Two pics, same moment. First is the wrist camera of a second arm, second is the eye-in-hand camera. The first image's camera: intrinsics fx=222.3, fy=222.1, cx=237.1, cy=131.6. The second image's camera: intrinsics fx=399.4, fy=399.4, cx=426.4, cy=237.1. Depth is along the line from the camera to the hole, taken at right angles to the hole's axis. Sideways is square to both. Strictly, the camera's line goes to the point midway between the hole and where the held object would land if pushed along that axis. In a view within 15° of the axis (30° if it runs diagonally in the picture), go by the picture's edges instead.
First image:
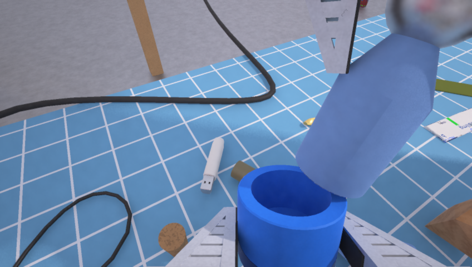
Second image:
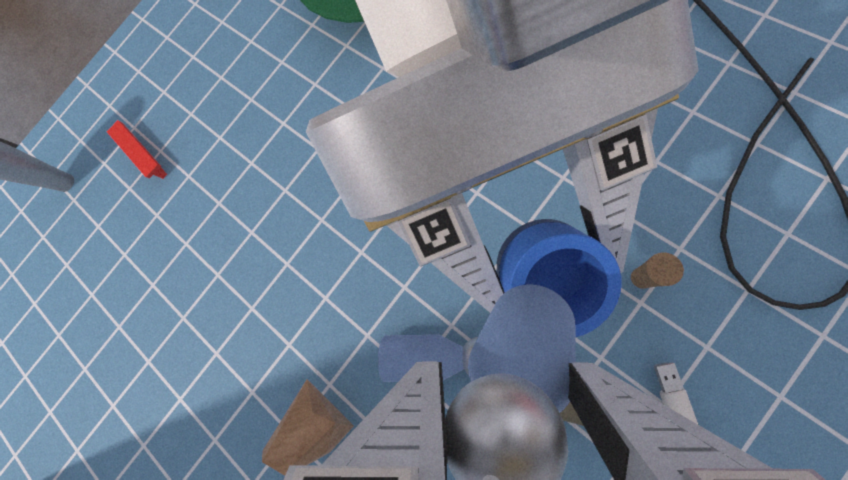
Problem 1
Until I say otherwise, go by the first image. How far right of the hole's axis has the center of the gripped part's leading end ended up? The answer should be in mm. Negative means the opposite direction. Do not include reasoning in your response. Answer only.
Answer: 10.9
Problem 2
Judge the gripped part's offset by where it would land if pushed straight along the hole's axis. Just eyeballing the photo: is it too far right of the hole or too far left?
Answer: It's too far right.
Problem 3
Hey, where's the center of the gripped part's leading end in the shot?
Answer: (328, 171)
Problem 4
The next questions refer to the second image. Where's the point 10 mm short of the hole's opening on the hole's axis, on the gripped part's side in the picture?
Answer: (578, 301)
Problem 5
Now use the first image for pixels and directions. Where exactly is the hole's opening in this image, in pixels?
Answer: (289, 189)
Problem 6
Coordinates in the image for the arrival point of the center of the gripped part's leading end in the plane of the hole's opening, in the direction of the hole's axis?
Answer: (326, 182)
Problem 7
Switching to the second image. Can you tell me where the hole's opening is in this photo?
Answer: (565, 288)
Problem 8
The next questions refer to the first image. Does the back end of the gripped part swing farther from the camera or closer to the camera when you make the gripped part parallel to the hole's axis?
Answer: farther
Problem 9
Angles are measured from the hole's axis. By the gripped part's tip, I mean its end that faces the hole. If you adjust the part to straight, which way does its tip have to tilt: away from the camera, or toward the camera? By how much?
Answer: Toward the camera, 2 degrees
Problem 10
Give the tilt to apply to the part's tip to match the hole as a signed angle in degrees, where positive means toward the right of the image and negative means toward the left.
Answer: +20°
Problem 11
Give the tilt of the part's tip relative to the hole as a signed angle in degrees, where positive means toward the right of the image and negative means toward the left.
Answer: -20°
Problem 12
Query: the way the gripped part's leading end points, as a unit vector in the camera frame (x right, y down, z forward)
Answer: [-0.30, 0.83, 0.47]
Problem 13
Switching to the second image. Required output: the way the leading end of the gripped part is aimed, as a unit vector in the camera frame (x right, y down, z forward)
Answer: [0.34, -0.20, 0.92]
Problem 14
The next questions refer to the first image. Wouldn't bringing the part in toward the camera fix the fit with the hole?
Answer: Yes
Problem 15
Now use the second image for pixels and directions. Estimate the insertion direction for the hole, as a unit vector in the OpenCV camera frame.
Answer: [0.00, -0.23, 0.97]
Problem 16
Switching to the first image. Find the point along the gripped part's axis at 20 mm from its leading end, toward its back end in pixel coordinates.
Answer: (363, 118)
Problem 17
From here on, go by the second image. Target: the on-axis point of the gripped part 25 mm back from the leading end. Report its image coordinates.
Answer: (521, 364)
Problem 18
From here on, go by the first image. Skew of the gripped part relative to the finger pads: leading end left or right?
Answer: left
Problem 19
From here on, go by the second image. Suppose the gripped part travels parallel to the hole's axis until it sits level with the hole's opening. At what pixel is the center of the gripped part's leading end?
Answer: (528, 316)
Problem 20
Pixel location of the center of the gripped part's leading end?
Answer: (532, 322)
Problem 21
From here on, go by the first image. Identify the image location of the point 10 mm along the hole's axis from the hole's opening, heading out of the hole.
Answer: (292, 161)
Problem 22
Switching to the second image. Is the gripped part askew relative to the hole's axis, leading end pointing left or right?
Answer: right
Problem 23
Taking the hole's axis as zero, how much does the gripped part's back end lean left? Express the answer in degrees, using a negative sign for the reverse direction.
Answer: 20
